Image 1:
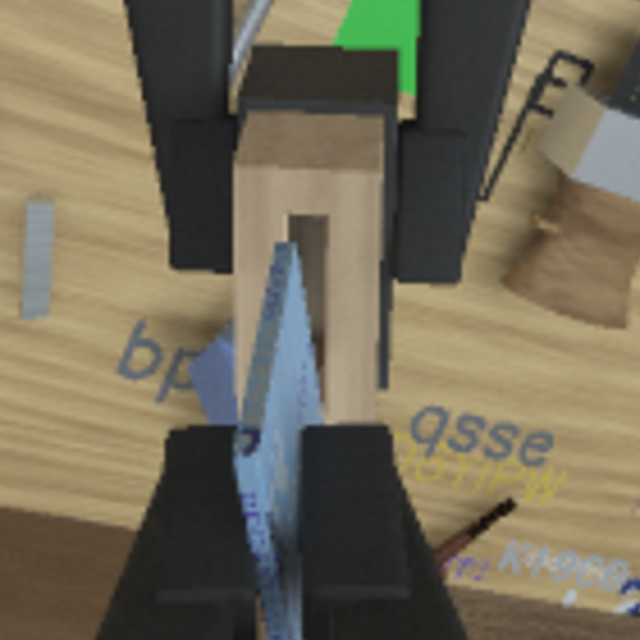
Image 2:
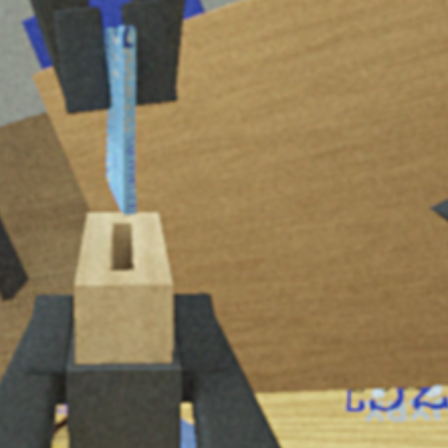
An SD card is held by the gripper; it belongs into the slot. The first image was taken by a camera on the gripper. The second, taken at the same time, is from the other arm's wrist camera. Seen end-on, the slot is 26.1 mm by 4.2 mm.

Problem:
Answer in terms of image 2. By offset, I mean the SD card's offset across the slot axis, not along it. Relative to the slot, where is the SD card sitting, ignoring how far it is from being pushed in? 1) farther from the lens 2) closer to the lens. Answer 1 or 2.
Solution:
2

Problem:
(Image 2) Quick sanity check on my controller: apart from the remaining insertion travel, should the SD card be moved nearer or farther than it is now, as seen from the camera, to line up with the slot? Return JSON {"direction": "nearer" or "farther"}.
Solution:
{"direction": "farther"}

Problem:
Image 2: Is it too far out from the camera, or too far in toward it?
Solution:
Too far in toward the camera, 4.9 mm.
